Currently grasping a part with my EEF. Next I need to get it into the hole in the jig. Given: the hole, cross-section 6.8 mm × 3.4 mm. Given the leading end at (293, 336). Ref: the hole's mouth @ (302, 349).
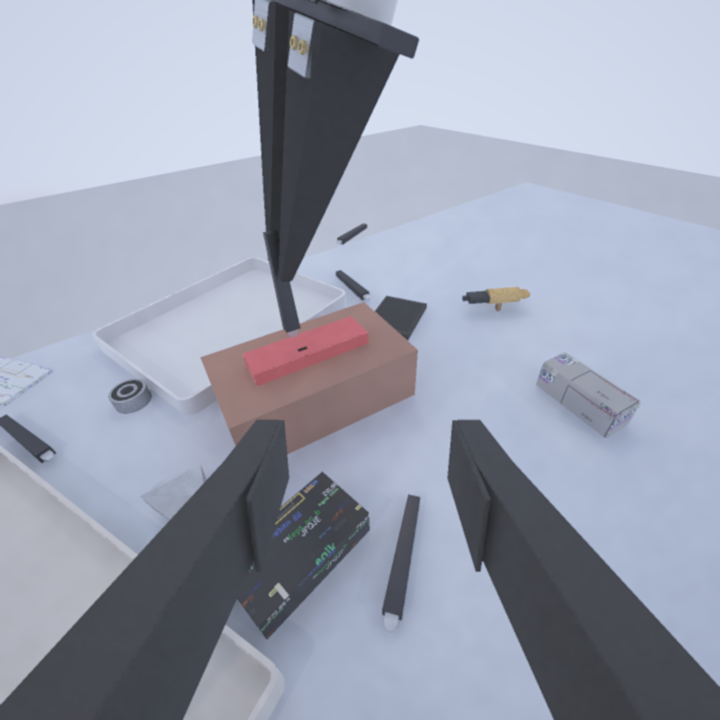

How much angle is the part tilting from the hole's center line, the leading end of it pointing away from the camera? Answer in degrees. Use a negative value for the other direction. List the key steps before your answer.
If it were straight, the part would be seen about 54° from end-on
It's seen about 61° from end-on
Its rear end leans 61 - 54 = 7° farther from the camera, so its leading end points closer to the camera
Final answer: -7

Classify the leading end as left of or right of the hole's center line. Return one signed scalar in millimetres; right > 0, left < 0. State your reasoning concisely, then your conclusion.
Leading end at (293, 336), hole at (302, 349)
Gap along the axis ≈ 9.0 mm
Pushed straight in, it lands at (295, 347)
Its miss has a component of 6.3 px left
Scale that way ≈ 1.48 px/mm
Offset = 6.3 / 1.48 = 4.3 mm
Final answer: -4.3

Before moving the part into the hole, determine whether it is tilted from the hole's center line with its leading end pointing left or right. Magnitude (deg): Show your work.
Leading end at (293, 336)
50 mm back along its center line: (277, 265)
If it were straight, that would be at (280, 268)
The difference has a component of 2.0 px left
At about 1.71 px/mm, that's 2.0 / 1.71 = 1.2 mm
Its rear end leans asin(1.2 / 50) = 1° that way, so its leading end points right
Final answer: 1 degree right

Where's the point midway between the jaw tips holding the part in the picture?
(279, 272)

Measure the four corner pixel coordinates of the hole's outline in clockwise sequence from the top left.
(296, 349), (306, 346), (308, 348), (298, 352)

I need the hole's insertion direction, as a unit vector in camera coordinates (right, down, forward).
[0.03, 0.76, 0.65]

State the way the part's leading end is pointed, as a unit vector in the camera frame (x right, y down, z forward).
[0.08, 0.83, 0.56]
